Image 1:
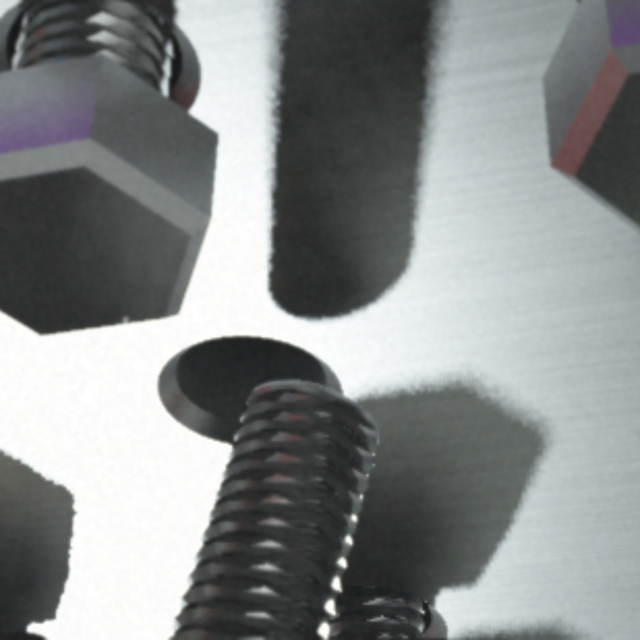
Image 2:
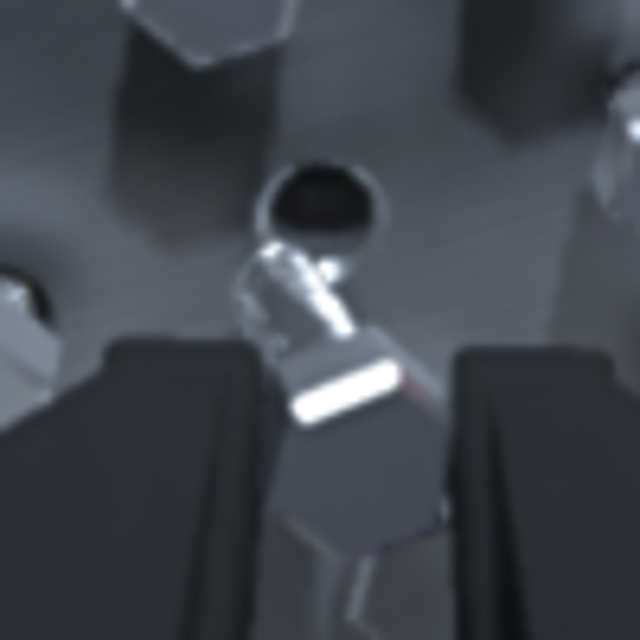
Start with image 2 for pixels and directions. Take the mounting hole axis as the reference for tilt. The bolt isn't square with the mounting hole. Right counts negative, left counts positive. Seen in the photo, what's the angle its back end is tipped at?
-13°
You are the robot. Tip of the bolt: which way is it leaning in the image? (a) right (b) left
b
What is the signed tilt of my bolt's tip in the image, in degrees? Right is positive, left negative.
-13°
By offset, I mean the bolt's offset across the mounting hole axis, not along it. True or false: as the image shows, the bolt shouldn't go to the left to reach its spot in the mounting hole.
True
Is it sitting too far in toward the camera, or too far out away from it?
Too far out away from it
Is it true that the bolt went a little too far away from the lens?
Yes
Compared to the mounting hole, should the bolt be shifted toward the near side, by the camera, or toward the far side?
Toward the near side, 3.6 mm.
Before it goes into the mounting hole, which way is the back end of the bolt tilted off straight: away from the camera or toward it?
The back end is tilted 5° toward the camera.
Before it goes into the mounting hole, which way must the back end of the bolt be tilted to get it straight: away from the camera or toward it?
The back end must be tilted 5° away from the camera.
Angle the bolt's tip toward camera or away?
toward
